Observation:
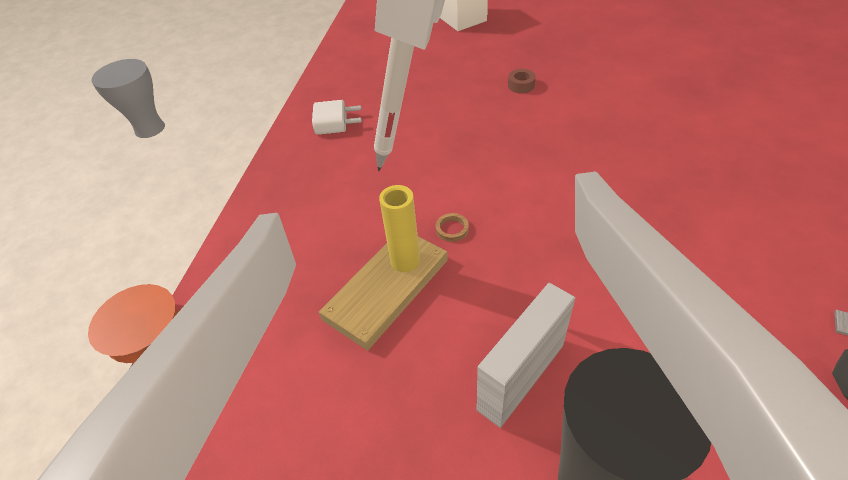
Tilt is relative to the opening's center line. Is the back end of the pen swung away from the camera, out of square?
No
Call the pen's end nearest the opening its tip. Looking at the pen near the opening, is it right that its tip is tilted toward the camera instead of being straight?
No
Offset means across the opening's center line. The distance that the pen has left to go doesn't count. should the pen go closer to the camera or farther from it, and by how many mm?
farther from the camera, 2.1 mm
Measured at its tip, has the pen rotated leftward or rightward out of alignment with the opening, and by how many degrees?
Leftward, 12°
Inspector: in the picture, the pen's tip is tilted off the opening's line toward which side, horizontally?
Left
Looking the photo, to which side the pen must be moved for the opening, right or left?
Right
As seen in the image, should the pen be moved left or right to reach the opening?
Right
